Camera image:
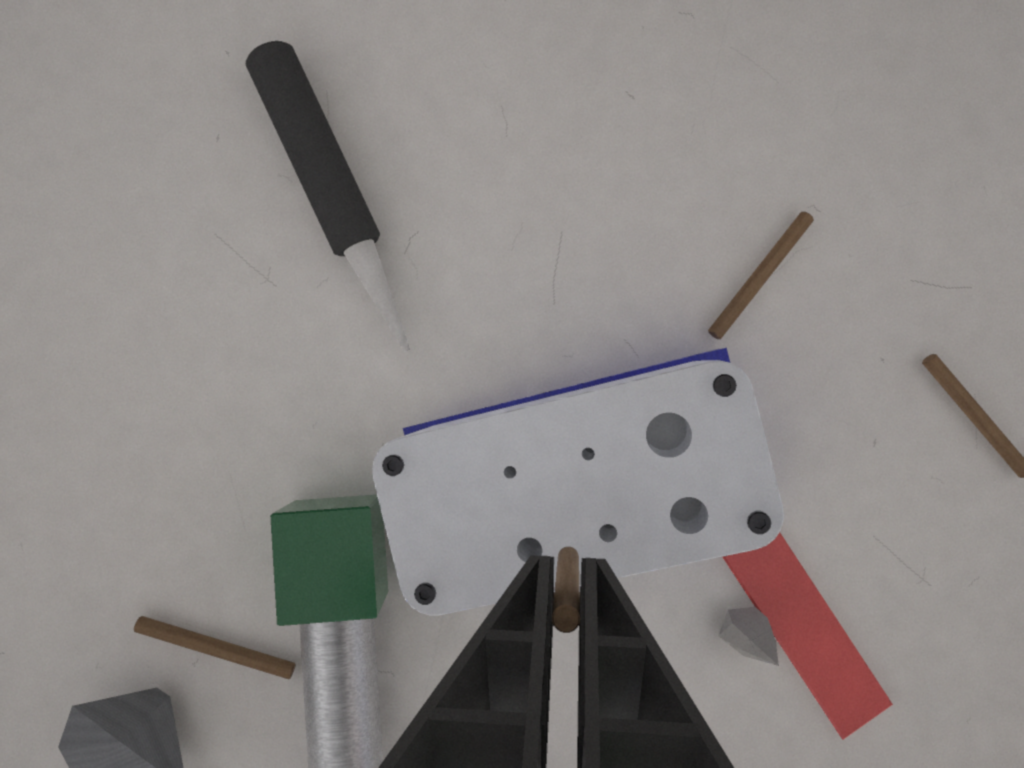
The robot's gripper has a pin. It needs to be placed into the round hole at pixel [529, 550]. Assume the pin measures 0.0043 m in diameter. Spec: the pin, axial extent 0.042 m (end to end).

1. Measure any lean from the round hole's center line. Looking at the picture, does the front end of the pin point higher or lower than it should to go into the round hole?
lower
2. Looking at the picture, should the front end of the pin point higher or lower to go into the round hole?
higher
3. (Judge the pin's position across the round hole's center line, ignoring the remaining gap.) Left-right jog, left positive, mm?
8.8 mm
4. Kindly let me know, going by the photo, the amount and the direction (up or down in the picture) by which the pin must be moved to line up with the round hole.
Down, 0.8 mm
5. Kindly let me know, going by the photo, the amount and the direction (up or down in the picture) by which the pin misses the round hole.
Up, 0.8 mm
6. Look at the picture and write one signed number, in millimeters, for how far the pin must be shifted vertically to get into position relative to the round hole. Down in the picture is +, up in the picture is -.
+0.8 mm
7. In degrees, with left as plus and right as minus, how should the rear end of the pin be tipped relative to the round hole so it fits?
+4°
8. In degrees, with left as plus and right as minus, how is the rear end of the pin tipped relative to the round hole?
-4°
